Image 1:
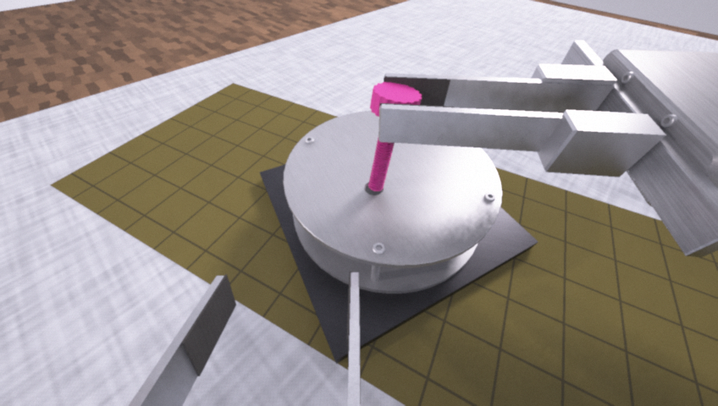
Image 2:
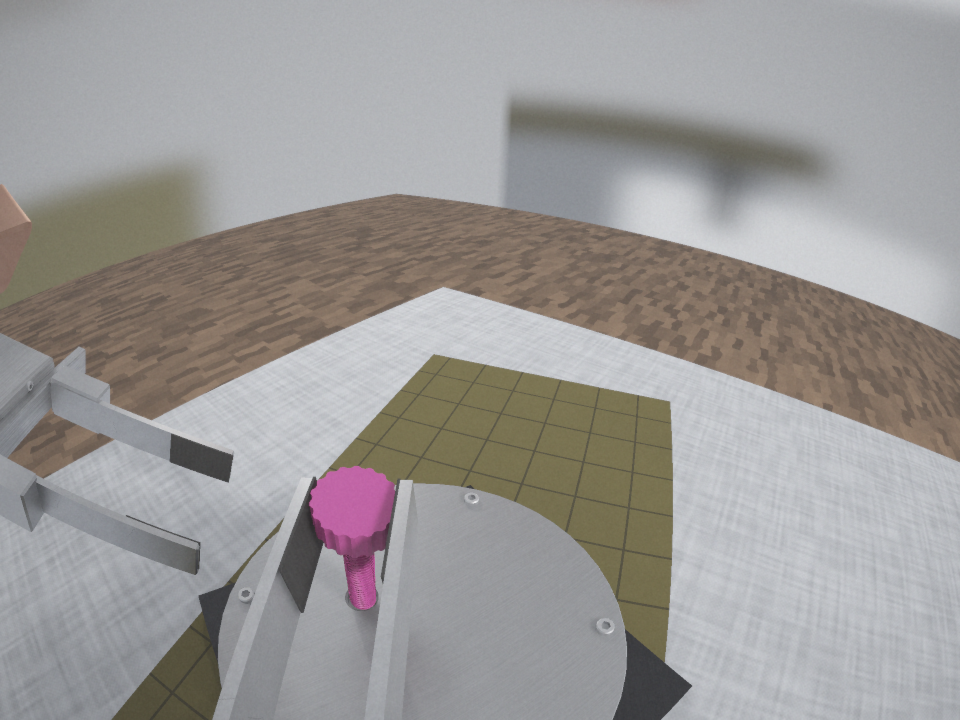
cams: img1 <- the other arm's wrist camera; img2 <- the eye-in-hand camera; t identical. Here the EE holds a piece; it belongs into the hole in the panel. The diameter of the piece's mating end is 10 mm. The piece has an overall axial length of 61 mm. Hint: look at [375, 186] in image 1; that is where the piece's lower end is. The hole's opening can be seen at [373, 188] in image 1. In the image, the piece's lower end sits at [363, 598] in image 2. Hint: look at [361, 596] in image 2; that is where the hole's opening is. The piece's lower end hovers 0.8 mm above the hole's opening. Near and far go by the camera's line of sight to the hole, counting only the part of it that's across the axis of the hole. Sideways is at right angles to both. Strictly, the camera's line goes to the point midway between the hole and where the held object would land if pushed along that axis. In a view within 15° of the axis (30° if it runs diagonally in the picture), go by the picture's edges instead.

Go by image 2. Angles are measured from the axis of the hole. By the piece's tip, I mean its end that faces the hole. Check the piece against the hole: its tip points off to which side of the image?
Left

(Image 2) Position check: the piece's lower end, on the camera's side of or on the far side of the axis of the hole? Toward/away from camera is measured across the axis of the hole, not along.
camera's side

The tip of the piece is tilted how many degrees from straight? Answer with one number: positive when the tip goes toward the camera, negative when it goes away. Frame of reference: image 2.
-8°

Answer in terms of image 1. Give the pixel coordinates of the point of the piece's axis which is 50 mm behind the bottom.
[392, 113]

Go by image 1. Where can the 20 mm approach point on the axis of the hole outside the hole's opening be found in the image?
[375, 164]

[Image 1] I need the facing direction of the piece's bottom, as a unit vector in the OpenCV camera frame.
[-0.14, 0.71, 0.69]

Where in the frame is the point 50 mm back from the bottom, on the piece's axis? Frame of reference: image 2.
[356, 523]

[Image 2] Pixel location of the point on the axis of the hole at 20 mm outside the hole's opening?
[353, 566]

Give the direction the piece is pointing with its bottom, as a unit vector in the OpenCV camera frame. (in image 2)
[-0.16, 0.81, 0.56]

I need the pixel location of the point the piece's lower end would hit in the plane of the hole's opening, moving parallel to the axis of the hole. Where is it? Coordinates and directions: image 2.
[363, 599]

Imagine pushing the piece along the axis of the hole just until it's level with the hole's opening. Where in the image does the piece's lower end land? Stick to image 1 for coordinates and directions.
[375, 187]

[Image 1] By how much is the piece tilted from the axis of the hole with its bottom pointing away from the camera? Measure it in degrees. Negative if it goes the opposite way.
-7

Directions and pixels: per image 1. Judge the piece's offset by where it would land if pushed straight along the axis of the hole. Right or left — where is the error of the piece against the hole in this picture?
Right

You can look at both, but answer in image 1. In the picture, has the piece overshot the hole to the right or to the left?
It has overshot to the right.
